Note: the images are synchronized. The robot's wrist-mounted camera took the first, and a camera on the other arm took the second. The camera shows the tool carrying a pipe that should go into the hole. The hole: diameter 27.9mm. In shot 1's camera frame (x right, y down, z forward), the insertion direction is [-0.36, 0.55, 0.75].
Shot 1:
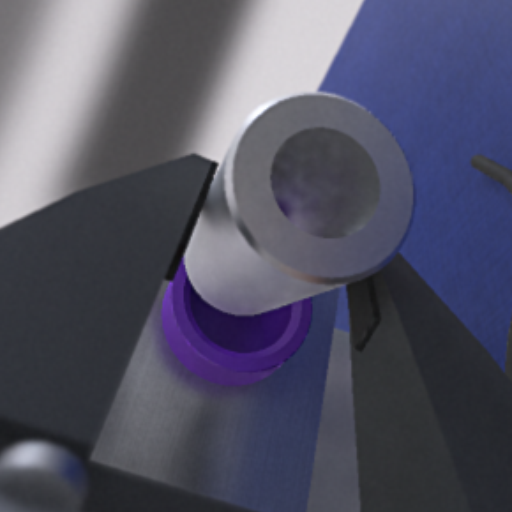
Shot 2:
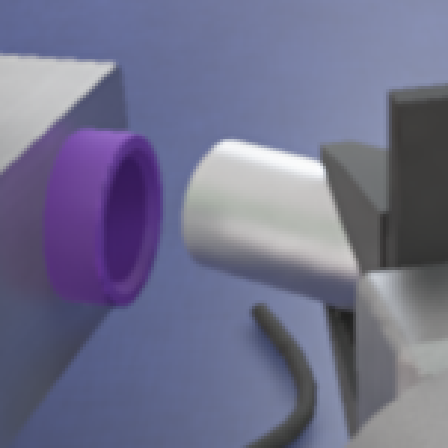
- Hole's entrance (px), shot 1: [244, 296]
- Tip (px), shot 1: [245, 253]
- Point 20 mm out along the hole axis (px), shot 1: [269, 263]
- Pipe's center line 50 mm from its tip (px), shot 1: [314, 192]
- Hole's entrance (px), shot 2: [132, 220]
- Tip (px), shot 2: [221, 205]
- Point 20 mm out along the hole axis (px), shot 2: [218, 229]
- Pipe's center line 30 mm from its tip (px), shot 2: [340, 237]
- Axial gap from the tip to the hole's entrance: 0.0211 m
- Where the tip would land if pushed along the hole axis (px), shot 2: [129, 195]
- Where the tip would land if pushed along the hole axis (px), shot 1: [222, 289]
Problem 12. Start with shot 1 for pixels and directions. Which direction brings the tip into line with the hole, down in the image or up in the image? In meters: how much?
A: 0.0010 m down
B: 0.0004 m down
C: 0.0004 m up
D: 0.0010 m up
A
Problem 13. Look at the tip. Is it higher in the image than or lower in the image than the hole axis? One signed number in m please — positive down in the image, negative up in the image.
-0.0010
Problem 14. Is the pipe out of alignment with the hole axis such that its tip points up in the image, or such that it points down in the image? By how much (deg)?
Up, 17°
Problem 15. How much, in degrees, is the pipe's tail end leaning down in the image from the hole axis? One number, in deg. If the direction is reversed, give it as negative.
17
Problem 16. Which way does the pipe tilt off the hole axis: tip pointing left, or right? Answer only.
Right
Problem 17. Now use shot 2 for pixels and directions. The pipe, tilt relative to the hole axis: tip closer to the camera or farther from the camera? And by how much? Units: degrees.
Farther, 15°
